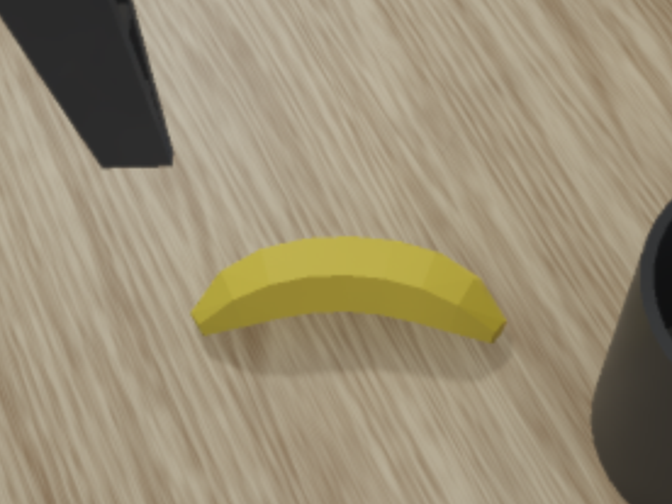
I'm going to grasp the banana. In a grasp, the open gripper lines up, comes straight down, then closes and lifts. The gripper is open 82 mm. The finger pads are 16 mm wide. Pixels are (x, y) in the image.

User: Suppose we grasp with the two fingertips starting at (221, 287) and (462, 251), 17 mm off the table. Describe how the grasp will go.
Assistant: A finger hits the banana on the way in.
